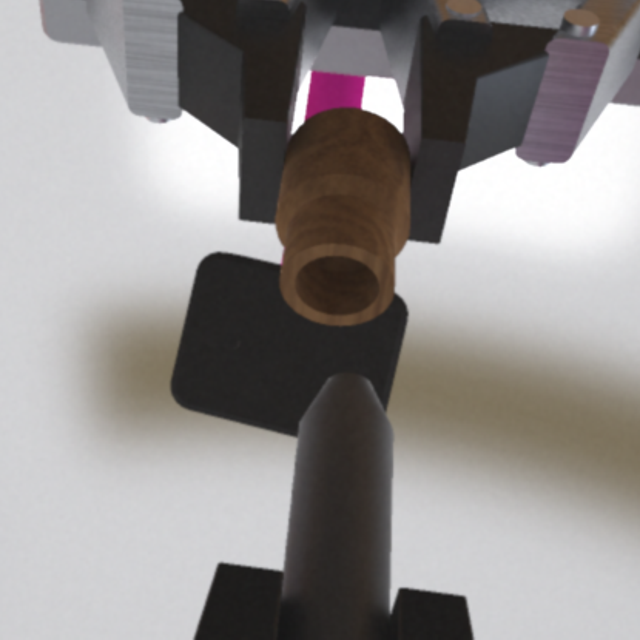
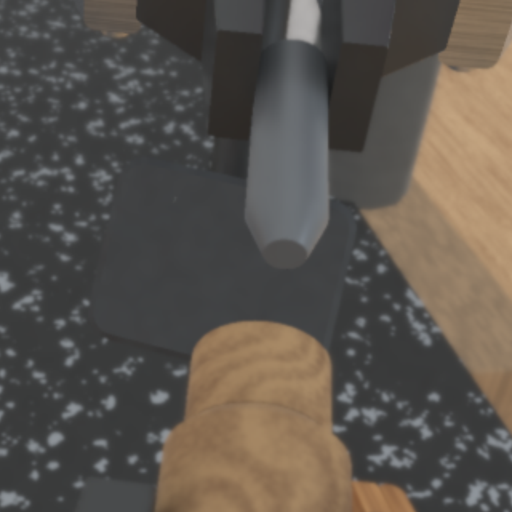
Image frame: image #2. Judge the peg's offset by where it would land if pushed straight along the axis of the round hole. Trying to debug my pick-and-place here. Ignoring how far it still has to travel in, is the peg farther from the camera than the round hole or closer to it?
Farther
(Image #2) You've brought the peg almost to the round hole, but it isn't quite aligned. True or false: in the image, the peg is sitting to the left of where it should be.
False
